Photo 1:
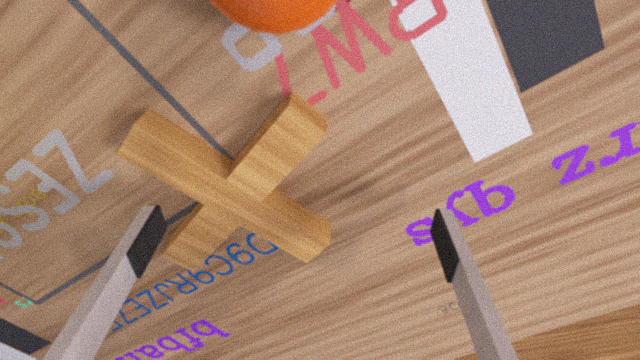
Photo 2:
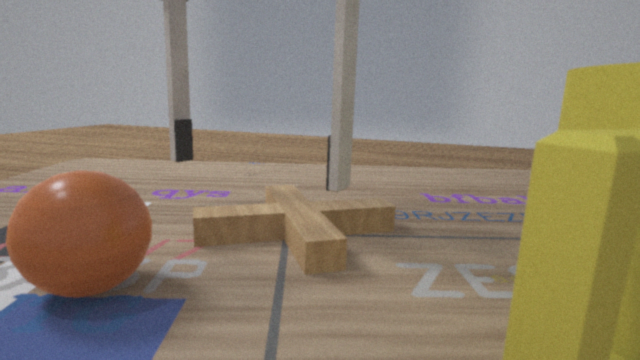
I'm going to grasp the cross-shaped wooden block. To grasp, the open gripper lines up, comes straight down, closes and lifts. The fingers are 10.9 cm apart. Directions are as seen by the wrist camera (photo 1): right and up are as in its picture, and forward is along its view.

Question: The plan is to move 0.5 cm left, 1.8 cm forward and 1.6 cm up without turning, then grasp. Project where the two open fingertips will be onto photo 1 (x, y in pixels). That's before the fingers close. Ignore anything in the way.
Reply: (170, 176) and (408, 179)

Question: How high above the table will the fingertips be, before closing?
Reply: 0.6 cm

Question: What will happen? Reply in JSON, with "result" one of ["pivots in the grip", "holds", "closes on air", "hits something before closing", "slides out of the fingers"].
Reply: {"result": "hits something before closing"}

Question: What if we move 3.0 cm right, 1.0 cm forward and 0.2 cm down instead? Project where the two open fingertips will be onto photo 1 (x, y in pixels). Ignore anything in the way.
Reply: (242, 217) and (493, 221)
